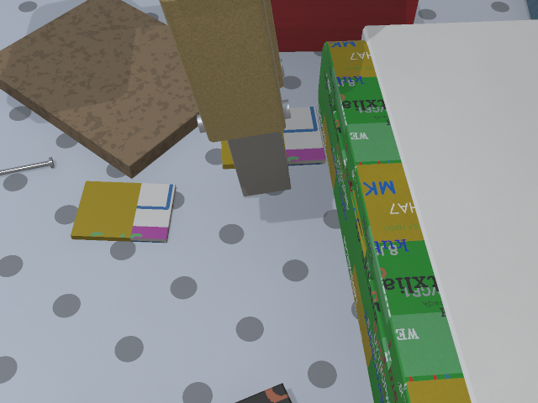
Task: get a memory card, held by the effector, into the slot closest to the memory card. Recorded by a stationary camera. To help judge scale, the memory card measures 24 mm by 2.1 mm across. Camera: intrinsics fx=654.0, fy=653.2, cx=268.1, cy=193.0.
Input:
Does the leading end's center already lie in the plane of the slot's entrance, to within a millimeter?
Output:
No
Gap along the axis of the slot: 6 mm
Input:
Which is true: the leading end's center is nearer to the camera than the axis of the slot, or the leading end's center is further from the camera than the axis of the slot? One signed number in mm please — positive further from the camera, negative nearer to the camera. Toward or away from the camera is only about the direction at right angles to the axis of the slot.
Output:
-1
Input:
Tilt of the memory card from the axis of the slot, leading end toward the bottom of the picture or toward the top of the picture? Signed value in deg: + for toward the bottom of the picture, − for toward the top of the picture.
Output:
0
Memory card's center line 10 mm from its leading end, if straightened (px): (289, 135)
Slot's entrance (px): (339, 133)
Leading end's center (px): (320, 134)
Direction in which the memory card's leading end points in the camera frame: [1.00, -0.05, 0.07]
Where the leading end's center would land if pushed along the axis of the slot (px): (340, 133)
